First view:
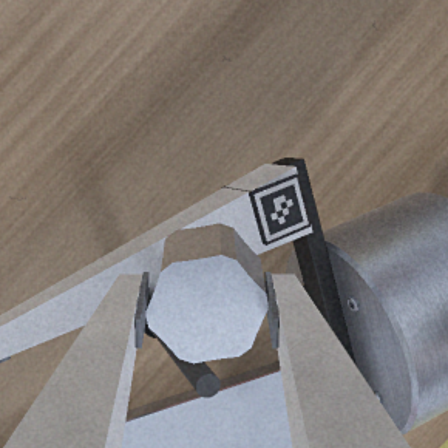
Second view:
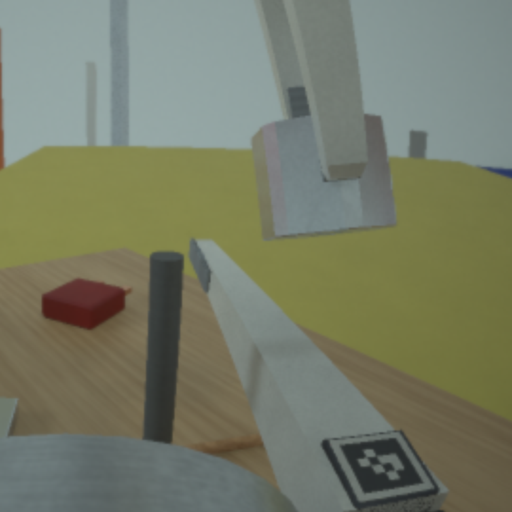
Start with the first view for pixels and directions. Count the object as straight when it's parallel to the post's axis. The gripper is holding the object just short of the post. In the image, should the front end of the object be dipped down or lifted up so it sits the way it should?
down

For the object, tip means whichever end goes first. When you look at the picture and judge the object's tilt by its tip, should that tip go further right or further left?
The tip should go further left.

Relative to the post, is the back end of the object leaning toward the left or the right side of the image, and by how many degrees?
Toward the left side, 17 degrees

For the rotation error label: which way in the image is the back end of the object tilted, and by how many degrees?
Left, 17°

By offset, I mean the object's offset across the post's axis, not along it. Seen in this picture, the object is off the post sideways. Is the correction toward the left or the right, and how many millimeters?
Toward the right, 2 mm

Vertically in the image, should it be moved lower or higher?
Lower
